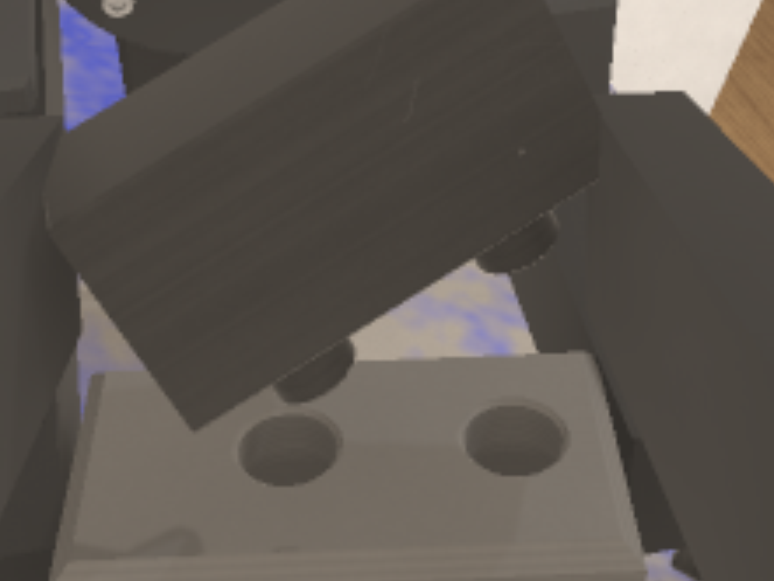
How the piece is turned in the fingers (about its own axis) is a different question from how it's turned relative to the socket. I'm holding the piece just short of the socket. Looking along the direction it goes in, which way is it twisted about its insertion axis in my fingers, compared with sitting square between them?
Counterclockwise
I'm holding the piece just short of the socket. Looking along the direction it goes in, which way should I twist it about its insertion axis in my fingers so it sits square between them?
Clockwise
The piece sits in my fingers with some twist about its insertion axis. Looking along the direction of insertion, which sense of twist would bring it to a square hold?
Clockwise
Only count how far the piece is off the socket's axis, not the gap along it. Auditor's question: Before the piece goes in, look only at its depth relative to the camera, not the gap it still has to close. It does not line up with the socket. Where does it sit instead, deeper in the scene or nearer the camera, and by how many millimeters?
Deeper in the scene, 0.9 mm
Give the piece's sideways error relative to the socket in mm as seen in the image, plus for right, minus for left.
+1.9 mm
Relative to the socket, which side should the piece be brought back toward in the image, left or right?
Left
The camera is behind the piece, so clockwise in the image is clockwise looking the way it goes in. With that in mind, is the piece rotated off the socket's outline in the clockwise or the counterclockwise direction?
It's rotated off in the counterclockwise direction.
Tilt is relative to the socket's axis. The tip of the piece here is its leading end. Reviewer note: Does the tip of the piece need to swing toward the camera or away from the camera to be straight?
The tip needs to swing 2° away from the camera.
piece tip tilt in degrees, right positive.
25
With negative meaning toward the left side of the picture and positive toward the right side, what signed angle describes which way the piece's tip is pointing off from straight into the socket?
+25°
